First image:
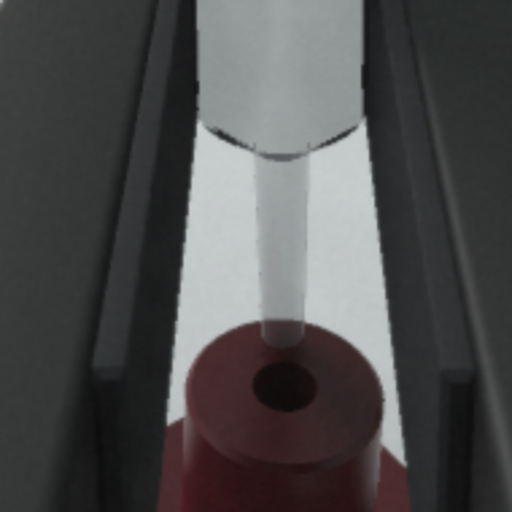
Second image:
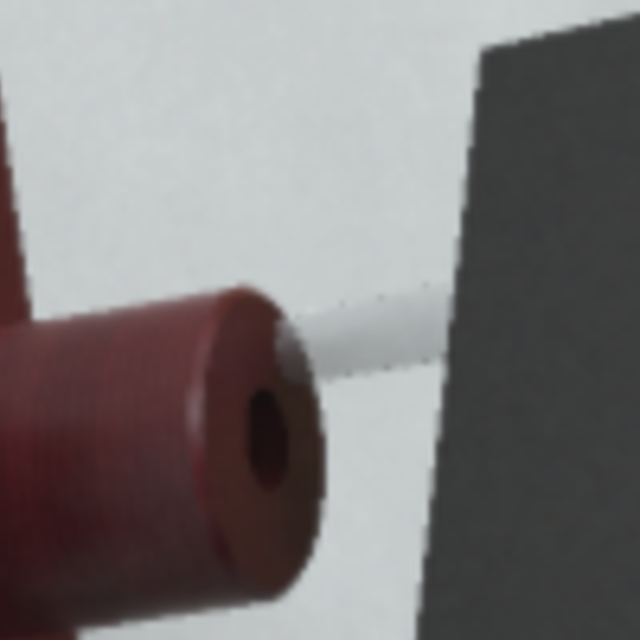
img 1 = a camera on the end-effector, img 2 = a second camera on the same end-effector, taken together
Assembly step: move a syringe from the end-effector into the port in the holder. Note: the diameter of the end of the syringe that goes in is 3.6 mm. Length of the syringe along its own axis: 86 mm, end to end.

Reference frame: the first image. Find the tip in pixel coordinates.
(282, 332)
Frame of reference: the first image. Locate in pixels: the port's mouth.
(284, 386)
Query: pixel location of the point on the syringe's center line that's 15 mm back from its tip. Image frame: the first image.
(281, 135)
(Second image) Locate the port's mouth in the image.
(266, 440)
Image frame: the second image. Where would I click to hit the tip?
(292, 351)
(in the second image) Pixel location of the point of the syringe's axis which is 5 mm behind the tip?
(397, 330)
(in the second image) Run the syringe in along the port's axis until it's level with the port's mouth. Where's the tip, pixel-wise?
(275, 353)
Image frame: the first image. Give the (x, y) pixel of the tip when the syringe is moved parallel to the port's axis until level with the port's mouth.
(282, 342)
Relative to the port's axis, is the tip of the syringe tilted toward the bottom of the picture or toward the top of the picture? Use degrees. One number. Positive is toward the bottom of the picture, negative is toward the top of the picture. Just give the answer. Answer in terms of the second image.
2
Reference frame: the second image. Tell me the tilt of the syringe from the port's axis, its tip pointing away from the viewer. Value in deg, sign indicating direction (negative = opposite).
3
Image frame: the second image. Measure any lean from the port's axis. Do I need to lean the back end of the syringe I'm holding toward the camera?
No.
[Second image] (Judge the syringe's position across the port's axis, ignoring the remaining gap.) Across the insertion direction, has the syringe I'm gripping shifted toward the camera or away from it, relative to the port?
It has shifted away from the camera.
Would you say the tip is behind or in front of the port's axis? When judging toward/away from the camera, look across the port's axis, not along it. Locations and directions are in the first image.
Behind
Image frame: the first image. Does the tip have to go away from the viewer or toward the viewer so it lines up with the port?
Toward
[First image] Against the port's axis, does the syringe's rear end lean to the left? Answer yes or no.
Yes
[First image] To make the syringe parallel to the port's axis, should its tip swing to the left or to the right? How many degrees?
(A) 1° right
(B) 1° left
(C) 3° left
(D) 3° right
C
